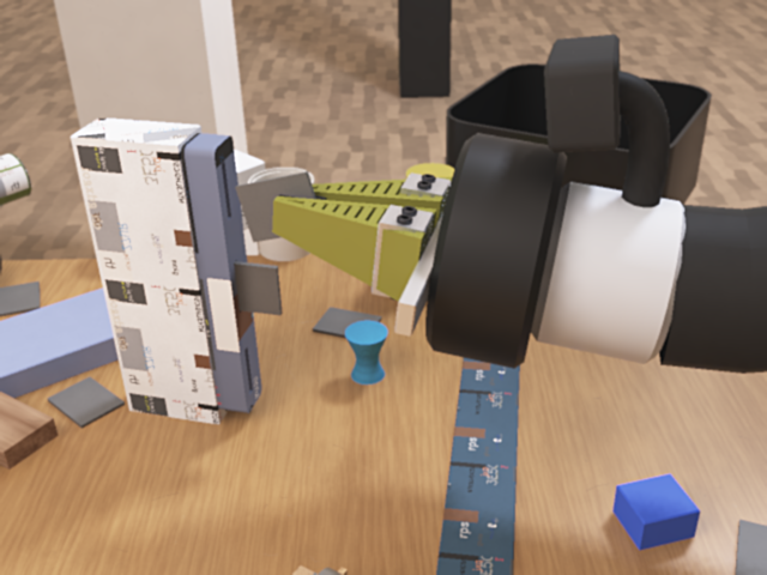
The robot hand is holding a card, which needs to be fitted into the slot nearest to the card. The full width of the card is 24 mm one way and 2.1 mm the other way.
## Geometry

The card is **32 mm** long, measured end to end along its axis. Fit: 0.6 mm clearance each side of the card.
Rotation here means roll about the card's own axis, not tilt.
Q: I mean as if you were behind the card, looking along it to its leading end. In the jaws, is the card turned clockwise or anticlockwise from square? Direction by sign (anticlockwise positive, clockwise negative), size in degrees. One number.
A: -4

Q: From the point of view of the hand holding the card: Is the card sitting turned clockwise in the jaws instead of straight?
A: Yes

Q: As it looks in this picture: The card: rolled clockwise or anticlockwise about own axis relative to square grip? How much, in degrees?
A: Clockwise, 4°
